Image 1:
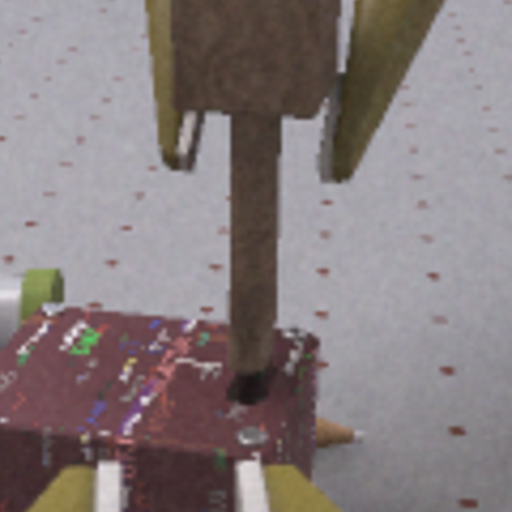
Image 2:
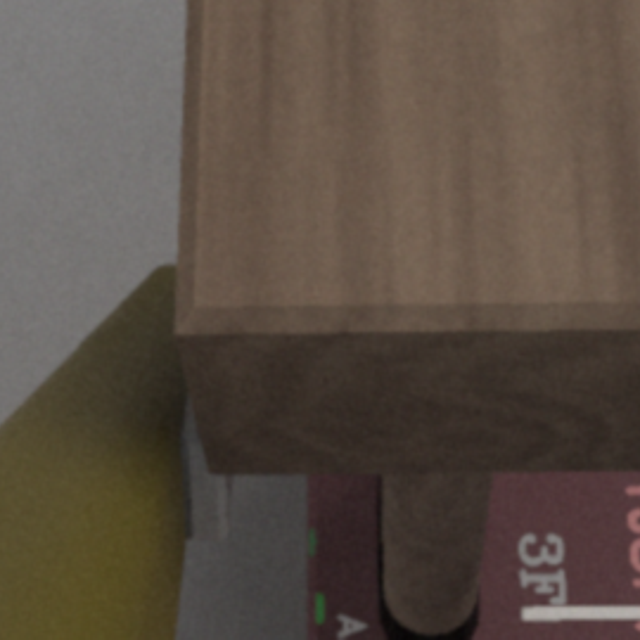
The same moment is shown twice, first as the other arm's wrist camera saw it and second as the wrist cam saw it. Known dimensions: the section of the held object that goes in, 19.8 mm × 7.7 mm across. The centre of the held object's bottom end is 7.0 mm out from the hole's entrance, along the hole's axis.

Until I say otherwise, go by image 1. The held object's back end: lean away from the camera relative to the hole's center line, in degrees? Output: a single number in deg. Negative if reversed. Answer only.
0
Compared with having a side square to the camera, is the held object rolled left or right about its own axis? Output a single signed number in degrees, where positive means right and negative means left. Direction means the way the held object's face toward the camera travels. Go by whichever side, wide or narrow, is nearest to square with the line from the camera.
-11
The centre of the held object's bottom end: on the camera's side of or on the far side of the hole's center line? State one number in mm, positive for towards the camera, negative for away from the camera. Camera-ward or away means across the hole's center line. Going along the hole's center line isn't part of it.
0
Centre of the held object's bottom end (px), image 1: (252, 353)
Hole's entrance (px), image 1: (252, 382)
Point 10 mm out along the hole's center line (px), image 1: (253, 340)
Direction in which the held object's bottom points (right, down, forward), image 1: [0.02, 0.93, 0.37]
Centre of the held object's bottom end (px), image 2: (428, 513)
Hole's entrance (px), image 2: (427, 537)
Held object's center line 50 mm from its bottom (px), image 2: (440, 288)
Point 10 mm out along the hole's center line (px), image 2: (428, 503)
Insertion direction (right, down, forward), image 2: [0.02, 0.51, 0.86]
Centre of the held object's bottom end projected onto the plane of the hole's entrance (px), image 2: (427, 536)
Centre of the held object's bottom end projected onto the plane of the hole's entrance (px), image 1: (251, 382)
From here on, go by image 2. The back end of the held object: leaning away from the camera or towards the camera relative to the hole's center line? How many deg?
0°
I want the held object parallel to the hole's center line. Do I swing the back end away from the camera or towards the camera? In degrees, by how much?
0°
